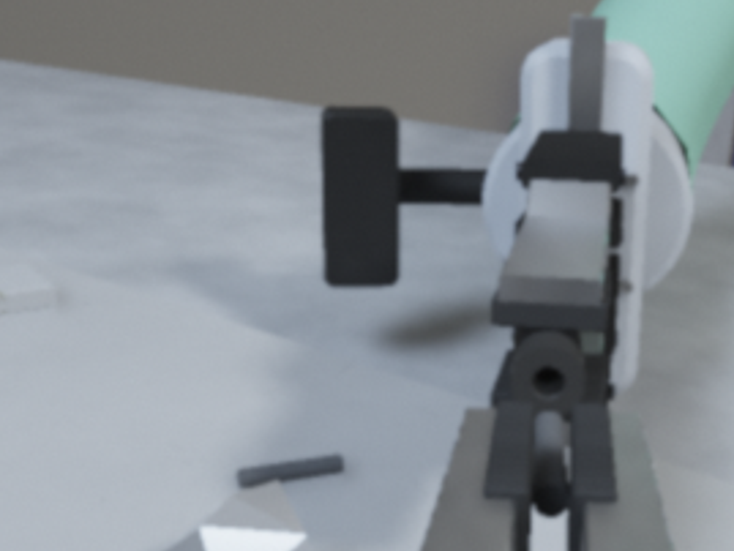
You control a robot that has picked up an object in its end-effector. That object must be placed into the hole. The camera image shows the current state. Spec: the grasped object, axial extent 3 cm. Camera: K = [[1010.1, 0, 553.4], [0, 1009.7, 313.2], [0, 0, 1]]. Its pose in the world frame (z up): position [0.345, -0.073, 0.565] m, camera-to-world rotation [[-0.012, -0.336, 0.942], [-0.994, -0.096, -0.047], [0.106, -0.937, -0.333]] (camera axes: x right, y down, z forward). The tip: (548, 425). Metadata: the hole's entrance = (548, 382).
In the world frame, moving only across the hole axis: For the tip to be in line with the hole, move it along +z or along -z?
+z

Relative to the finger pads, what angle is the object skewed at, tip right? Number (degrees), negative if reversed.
-2

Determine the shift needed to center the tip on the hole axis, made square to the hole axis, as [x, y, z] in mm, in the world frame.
[0.1, 0.3, 3.6]

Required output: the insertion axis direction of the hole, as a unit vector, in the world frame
[1.00, 0.00, -0.03]

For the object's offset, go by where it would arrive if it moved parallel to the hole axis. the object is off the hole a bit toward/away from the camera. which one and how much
away, 3.6 mm

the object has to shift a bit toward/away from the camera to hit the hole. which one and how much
toward, 3.6 mm

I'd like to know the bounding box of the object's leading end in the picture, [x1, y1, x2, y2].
[533, 411, 564, 440]

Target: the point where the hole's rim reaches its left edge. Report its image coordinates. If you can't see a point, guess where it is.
(532, 383)

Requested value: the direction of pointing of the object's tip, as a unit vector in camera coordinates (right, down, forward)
[-0.02, -0.29, 0.96]

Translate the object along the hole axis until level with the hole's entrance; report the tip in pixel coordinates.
(547, 400)

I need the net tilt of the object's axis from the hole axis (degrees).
1°
